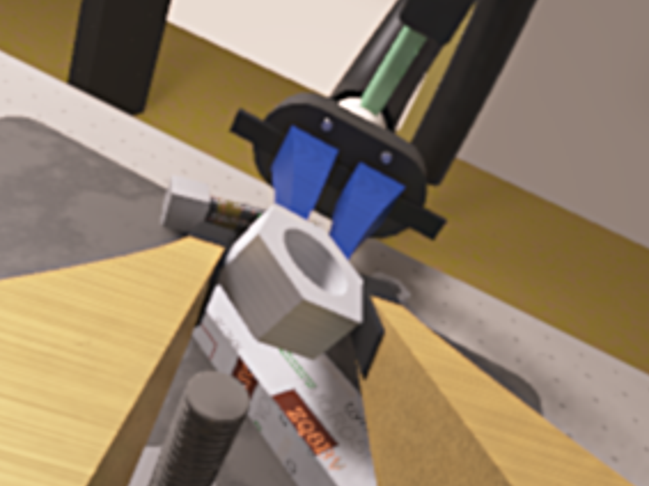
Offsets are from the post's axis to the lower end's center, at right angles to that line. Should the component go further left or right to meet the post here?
left

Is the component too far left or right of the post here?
right

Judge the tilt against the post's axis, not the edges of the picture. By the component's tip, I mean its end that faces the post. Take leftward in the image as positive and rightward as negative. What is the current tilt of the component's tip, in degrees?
19.8°

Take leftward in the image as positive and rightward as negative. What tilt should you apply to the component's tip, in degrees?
-19.8°

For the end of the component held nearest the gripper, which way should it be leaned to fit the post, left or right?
left
